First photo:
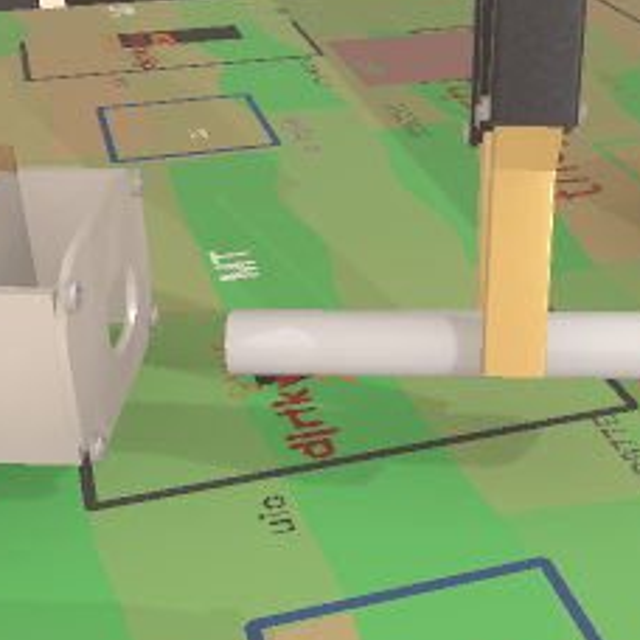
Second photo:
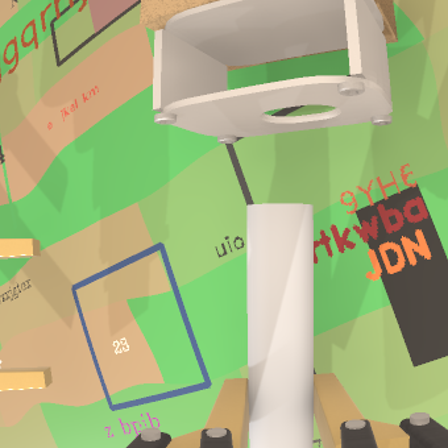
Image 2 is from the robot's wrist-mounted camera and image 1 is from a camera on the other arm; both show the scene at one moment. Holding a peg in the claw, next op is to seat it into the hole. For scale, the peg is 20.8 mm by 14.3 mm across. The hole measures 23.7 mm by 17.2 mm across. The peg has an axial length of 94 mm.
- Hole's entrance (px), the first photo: (122, 307)
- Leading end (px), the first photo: (234, 341)
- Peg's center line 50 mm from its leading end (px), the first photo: (453, 343)
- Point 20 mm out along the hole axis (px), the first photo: (207, 309)
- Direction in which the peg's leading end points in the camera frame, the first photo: [-1.00, -0.01, 0.05]
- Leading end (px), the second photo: (279, 205)
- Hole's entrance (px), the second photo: (299, 114)
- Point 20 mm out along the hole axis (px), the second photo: (302, 179)
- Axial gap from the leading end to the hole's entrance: 27 mm
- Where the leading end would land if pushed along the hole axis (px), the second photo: (276, 120)
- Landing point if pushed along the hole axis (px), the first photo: (114, 338)

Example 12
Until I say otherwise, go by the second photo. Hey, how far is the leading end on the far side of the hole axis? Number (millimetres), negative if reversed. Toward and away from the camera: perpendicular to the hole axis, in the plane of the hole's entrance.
6

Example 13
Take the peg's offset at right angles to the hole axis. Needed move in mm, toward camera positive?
6 mm

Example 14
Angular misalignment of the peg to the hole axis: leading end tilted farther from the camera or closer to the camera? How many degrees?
Farther, 1°

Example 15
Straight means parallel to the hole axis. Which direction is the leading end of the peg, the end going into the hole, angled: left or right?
right

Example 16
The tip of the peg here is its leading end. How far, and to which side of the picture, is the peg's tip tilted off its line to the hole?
2° to the right

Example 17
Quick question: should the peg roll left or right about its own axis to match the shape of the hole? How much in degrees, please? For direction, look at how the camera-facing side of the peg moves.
Left, 25°
